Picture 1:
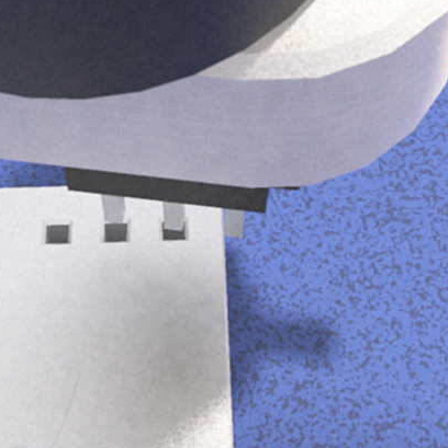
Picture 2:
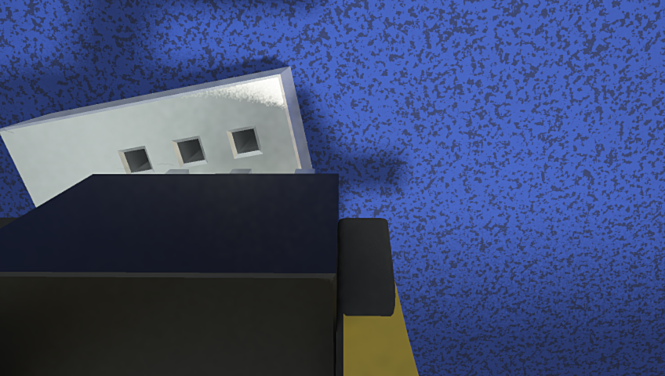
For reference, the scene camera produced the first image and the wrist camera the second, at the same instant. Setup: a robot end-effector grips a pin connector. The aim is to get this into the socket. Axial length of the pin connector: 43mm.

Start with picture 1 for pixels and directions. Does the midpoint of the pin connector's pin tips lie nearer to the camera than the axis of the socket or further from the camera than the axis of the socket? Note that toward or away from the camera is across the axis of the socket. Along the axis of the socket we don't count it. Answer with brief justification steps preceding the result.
Picture 1: tip at [174, 222], socket at [115, 230]
Picture 2: tip at [242, 177], socket at [189, 152]
Let g be the gap along the axis, d the offset away from picture 1's camera, and s the offset to the right in picture 1
s ≈ 12.1 mm
In picture 1 it looks 0.1 mm out along the axis: 0.56 g + 0.83 d - 0.03 s = 0.1
In picture 2 it looks -4.1 mm out along the axis: 0.44 g - 0.34 d - 0.83 s = -4.1
Solving: g = 9.2 mm, d = -5.6 mm
Answer: nearer

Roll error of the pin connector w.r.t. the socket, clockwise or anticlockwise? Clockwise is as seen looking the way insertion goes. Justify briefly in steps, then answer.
Across its tip, its midline runs from [106, 214] to [243, 230]
Matched to the socket, that would run from [105, 224] to [244, 220]
So it's rolled about 10° clockwise
Answer: clockwise

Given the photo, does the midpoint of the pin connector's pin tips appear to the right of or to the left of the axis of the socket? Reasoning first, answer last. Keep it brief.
Tip at [174, 222], socket at [115, 230]
Gap along the axis ≈ 9.2 mm
Pushed straight in, it lands at [176, 247]
Its miss has a component of 59.0 px to the right
Scale that way ≈ 4.88 px/mm
Offset = 59.0 / 4.88 = 12.1 mm
Answer: right
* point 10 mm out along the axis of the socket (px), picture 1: [111, 202]
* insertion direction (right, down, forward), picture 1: [-0.01, 0.53, 0.85]
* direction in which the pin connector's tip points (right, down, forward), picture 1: [-0.01, 0.53, 0.85]
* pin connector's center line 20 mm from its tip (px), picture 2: [212, 224]
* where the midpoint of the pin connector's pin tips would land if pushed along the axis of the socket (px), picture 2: [252, 163]
